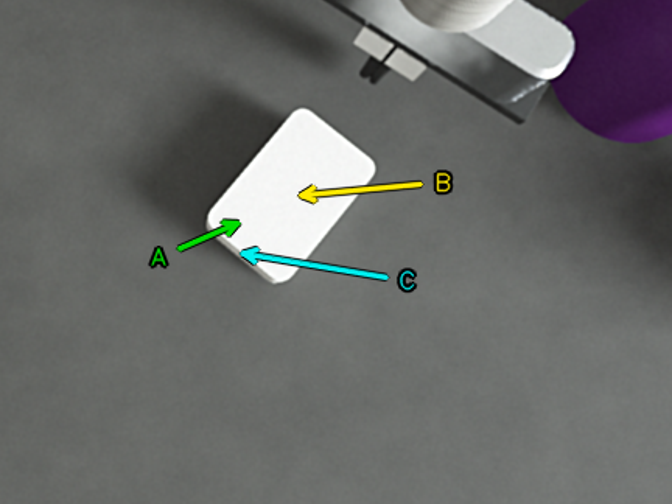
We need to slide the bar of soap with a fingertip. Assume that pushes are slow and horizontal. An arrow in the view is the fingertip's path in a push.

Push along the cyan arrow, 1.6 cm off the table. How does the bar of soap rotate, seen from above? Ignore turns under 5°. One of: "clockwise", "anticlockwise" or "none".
clockwise
